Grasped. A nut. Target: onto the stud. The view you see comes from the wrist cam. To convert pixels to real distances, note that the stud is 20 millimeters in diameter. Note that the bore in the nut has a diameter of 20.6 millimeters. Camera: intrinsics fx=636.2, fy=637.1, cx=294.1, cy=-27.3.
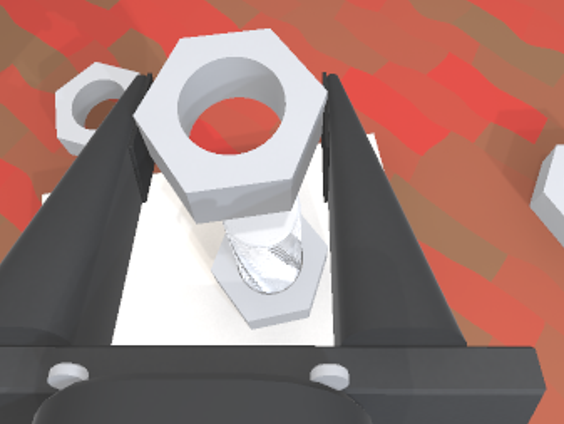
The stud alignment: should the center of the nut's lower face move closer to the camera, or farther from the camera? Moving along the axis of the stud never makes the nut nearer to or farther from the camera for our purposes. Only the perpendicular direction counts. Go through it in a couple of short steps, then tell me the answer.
Leading end at x=237, y=141, stud at x=260, y=204
Gap along the axis ≈ 27.7 mm
Pushed straight on, it lands at x=246, y=184
Its miss has a component of 23.3 px farther from the camera
Scale that way ≈ 4.12 px/mm
Offset = 23.3 / 4.12 = 5.7 mm
=> Closer
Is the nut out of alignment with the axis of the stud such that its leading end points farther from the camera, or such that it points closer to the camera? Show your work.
If it were straight, the nut would be seen about 22° from end-on
It's seen about 25° from end-on
Its tail end leans 25 - 22 = 3° farther from the camera, so its leading end points closer to the camera
=> Closer
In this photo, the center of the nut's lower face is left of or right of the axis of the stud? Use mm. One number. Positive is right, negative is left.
-2.2
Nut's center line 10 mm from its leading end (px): x=234, y=119
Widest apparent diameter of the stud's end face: 77 px
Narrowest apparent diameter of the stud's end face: 74 px
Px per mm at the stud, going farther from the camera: 4.2
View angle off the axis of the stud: 17°
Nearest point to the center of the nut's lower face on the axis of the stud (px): x=252, y=164
